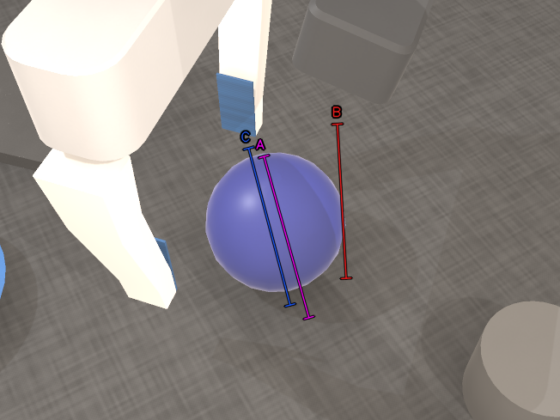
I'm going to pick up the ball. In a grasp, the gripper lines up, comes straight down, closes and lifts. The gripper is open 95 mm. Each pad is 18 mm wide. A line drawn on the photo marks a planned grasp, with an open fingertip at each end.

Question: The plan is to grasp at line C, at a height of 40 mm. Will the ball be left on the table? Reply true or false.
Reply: false
